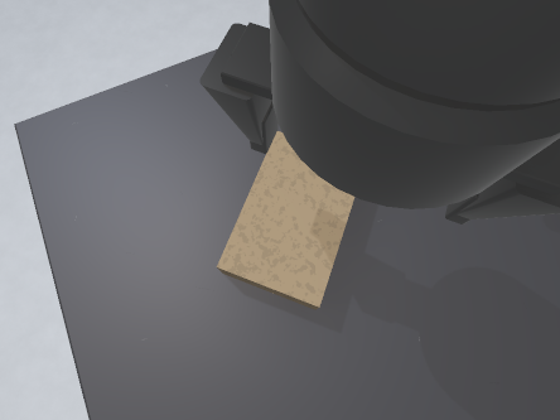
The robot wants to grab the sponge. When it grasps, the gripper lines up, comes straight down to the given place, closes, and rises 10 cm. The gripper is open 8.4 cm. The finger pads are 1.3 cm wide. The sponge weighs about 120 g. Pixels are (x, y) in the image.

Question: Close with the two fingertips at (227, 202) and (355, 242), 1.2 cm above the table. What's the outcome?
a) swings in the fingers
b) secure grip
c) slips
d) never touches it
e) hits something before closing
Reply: b
